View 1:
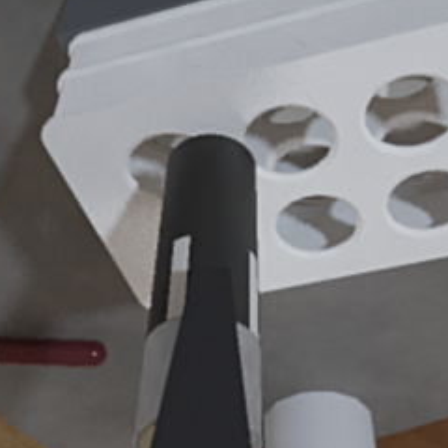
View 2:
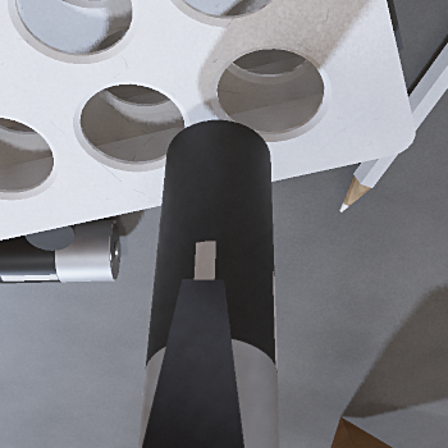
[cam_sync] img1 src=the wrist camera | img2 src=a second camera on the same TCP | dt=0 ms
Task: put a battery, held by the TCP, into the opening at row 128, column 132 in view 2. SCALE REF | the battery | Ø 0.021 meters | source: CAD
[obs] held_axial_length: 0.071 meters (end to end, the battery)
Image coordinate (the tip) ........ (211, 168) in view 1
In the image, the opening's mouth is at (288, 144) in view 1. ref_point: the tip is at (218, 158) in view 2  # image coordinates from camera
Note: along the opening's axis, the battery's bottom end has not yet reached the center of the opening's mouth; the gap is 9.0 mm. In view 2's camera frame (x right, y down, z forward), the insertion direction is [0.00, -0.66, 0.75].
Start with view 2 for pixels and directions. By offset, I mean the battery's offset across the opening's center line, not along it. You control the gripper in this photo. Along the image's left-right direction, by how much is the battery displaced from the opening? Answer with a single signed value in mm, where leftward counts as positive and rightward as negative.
-18 mm
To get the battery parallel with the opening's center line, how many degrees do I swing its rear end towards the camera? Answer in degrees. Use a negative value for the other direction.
1
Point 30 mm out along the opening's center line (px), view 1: (294, 234)
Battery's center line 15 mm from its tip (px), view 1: (209, 212)
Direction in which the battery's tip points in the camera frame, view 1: [0.00, -0.64, 0.77]
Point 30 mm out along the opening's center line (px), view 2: (116, 233)
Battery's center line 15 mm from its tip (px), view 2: (216, 212)
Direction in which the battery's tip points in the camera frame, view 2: [0.00, -0.67, 0.74]
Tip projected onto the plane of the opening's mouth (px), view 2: (219, 129)
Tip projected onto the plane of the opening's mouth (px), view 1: (212, 143)
